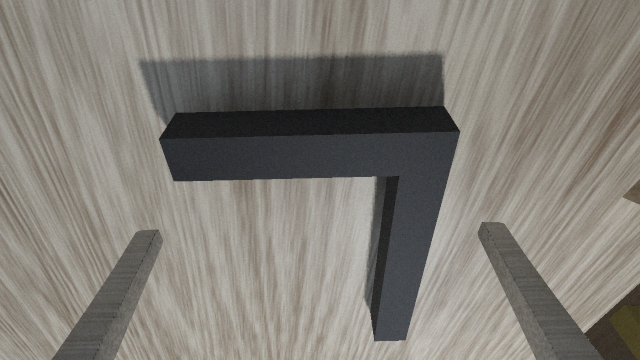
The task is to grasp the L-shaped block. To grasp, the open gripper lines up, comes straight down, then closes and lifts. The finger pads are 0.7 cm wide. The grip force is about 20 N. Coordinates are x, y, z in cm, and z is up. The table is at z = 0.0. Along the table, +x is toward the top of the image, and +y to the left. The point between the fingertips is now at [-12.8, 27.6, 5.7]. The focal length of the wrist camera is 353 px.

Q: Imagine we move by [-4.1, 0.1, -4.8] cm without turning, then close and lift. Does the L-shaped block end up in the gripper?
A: No
